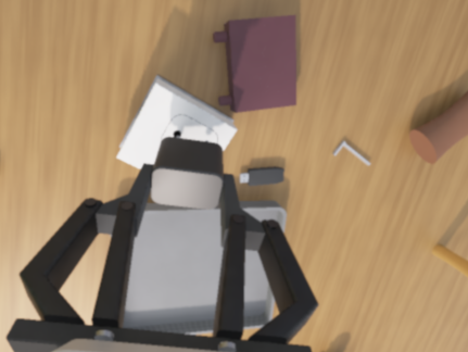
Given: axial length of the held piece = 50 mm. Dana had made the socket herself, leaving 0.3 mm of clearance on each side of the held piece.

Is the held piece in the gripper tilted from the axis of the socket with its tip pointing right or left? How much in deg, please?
9 degrees right
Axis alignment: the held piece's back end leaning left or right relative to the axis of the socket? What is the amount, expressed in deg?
9 degrees left
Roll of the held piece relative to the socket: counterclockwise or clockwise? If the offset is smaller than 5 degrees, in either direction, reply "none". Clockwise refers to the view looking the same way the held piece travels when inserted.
Counterclockwise
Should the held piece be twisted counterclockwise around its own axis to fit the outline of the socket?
No
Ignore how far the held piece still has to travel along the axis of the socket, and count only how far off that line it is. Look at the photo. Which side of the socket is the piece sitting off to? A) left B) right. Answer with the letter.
B
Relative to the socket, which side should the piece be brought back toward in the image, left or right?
Left
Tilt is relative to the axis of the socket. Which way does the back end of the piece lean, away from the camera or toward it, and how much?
Away from the camera, 11 degrees.
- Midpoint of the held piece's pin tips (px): (192, 140)
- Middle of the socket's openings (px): (189, 140)
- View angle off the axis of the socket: 19 degrees
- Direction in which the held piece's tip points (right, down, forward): [0.03, -0.57, 0.82]
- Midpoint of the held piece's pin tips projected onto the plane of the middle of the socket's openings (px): (192, 138)
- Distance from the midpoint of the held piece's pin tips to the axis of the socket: 2.3 mm
